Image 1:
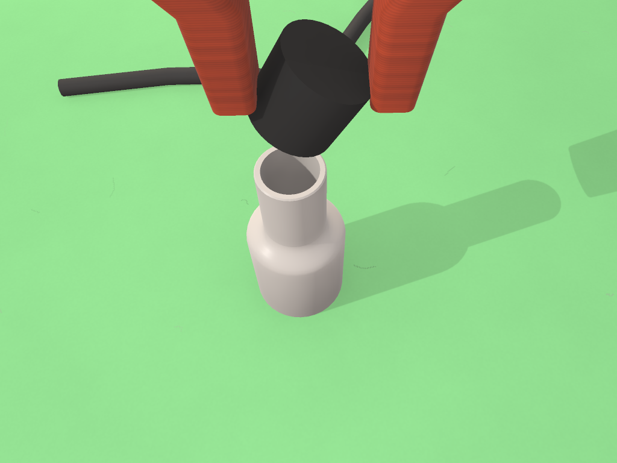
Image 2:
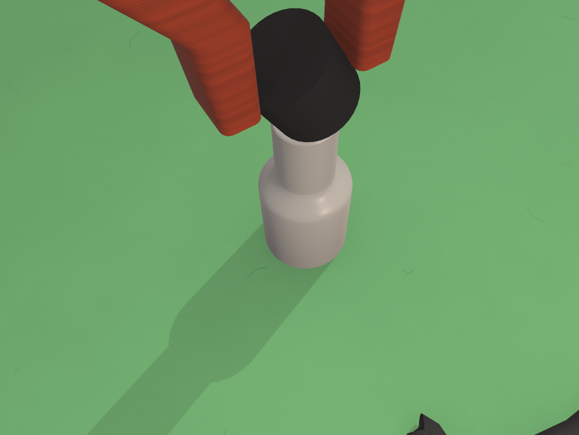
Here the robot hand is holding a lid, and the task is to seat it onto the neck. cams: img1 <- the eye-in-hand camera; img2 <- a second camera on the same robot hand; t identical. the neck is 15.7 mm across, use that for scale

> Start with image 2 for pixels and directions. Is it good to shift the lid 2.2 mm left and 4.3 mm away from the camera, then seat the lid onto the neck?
No. Swing the lid's rear end 24° right and 17° away from the camera, pivoting on its leading end. Then make that move, and guide it straight on.
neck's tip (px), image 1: (290, 170)
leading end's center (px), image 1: (290, 118)
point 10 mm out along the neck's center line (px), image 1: (287, 138)
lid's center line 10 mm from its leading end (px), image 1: (313, 84)
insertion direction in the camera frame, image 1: [0.03, 0.51, 0.86]
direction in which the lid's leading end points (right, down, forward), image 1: [-0.46, 0.45, 0.76]
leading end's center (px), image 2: (315, 98)
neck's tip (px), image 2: (305, 117)
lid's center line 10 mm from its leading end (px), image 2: (294, 74)
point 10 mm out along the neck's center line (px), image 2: (305, 84)
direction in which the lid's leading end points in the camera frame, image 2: [0.44, 0.23, 0.87]
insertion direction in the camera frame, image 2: [0.03, 0.51, 0.86]
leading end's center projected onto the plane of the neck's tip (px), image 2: (314, 132)
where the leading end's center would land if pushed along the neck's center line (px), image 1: (293, 152)
